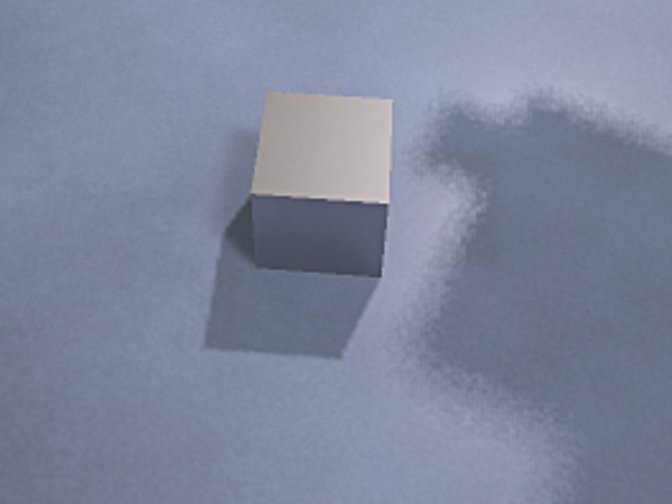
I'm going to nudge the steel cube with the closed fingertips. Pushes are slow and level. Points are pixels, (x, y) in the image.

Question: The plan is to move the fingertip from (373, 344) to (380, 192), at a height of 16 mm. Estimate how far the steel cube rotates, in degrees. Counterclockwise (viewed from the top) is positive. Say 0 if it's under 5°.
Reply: 53
